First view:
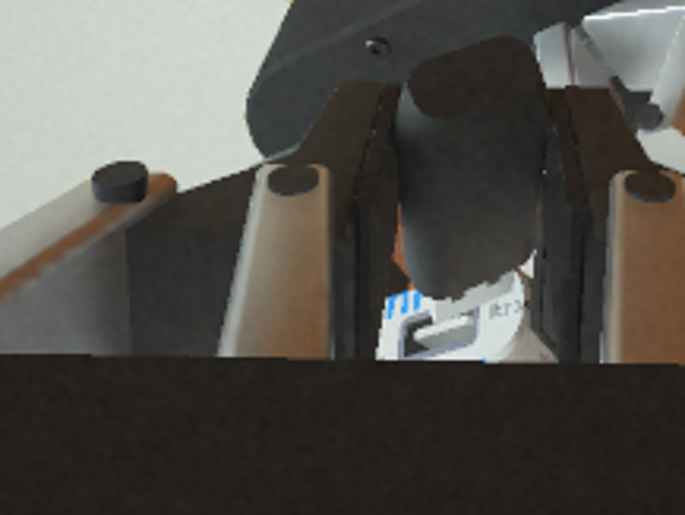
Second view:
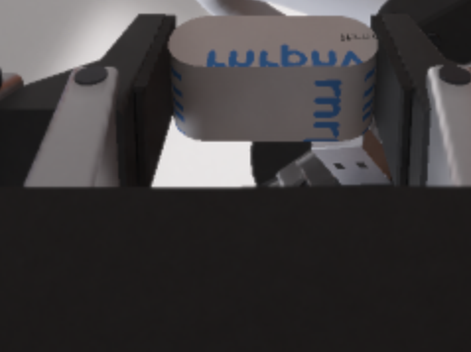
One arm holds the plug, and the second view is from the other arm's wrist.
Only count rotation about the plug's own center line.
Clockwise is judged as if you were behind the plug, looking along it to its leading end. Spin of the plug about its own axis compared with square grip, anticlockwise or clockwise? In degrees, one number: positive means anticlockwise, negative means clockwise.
25
